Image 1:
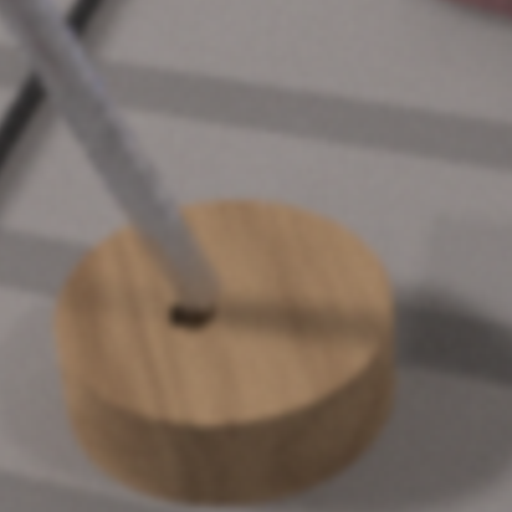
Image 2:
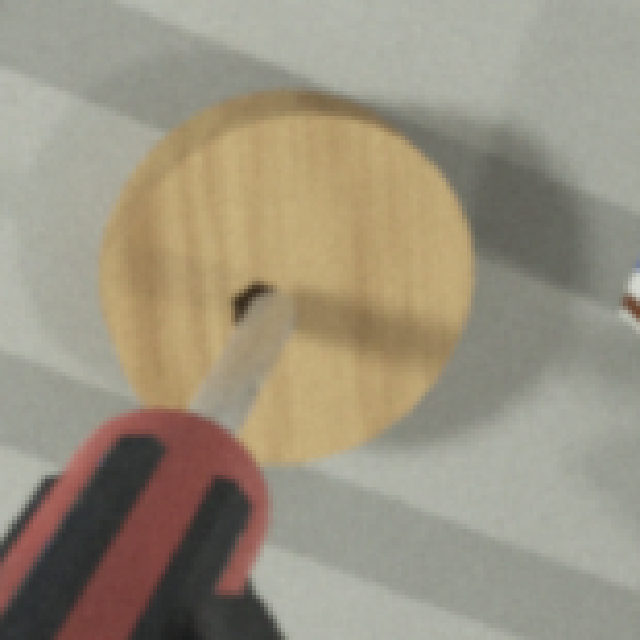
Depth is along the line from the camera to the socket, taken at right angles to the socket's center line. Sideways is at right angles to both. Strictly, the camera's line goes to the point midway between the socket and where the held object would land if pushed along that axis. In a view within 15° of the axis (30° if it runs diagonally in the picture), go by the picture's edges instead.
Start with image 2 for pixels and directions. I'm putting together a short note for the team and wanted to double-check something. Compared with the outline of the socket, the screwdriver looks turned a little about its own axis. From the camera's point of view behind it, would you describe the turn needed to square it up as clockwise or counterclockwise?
Counterclockwise

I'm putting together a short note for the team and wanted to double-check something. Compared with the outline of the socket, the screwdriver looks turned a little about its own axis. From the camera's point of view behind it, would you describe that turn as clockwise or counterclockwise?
Clockwise

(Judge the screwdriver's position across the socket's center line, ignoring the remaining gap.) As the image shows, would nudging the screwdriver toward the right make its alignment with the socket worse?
Yes

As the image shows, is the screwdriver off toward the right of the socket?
Yes

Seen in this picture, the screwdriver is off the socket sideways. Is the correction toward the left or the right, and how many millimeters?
Toward the left, 1.1 mm

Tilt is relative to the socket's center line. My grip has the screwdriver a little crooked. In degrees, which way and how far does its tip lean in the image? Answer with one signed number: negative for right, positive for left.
-18°
